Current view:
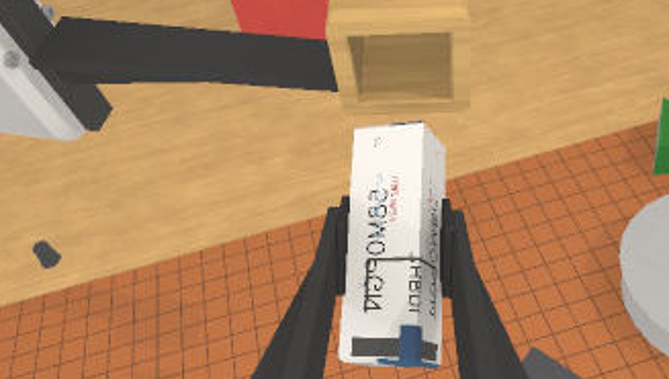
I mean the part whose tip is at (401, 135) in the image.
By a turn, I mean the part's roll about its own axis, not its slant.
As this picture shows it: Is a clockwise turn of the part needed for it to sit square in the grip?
Yes
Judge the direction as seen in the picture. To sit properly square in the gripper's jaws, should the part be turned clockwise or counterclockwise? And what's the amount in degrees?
Clockwise, 21.2°
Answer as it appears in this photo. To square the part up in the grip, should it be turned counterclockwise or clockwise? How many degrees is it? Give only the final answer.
Clockwise, 21.2°
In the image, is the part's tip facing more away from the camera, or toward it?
Away
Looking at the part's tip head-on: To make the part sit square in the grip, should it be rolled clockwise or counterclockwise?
Counterclockwise
